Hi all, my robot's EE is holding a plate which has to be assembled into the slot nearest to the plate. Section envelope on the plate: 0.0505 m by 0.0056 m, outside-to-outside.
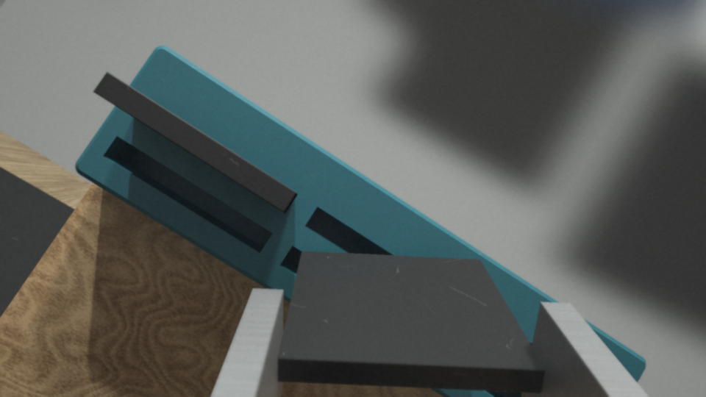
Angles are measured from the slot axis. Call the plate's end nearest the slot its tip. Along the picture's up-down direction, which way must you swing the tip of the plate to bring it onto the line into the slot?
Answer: Downward

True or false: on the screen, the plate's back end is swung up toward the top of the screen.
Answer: False

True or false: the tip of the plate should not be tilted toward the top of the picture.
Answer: True

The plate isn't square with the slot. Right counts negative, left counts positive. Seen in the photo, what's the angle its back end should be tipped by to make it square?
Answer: -7°

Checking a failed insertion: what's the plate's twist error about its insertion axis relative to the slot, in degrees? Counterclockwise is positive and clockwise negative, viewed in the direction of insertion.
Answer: 31°
